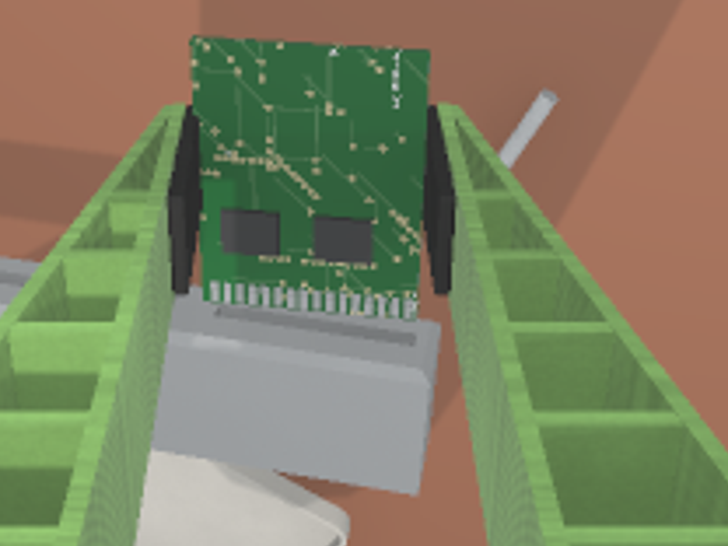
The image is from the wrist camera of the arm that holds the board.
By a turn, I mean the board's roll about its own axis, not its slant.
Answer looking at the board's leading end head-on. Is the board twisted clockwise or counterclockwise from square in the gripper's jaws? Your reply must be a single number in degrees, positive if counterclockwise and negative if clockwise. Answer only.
+9
